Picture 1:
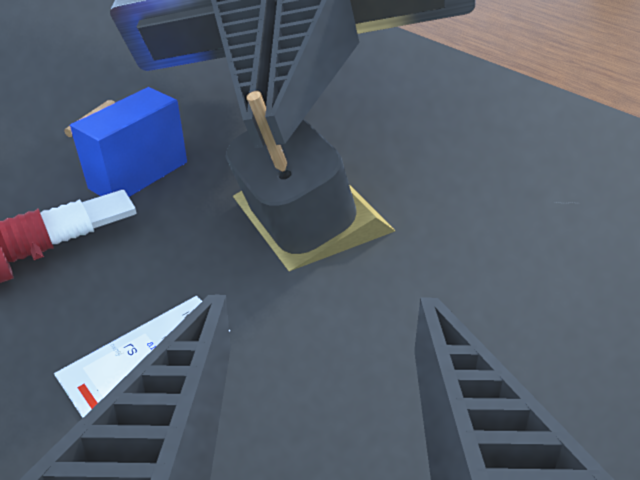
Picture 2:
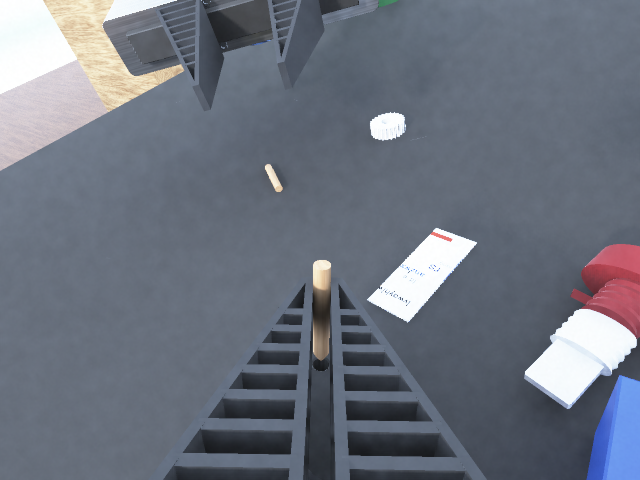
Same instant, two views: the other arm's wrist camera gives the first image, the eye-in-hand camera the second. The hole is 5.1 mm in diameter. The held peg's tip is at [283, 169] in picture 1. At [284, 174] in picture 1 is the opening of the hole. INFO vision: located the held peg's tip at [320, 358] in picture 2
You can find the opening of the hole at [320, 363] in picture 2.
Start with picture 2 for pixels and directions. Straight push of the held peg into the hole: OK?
Yes. It's lined up and straight, so slide it straight in.
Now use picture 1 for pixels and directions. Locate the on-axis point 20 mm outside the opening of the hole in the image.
[269, 134]
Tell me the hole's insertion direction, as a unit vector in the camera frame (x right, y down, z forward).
[0.24, 0.63, 0.74]
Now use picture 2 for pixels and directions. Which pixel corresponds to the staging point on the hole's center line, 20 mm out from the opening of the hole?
[321, 314]
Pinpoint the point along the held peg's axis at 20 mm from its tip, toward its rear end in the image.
[321, 308]
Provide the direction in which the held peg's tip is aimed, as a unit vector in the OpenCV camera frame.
[-0.01, 0.85, 0.53]
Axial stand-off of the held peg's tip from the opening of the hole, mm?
2 mm
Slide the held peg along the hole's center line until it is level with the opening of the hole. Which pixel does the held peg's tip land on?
[320, 363]
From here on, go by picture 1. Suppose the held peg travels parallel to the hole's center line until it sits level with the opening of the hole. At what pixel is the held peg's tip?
[284, 174]
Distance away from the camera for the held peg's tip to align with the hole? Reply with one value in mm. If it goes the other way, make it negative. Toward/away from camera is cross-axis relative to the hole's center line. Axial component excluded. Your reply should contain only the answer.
0
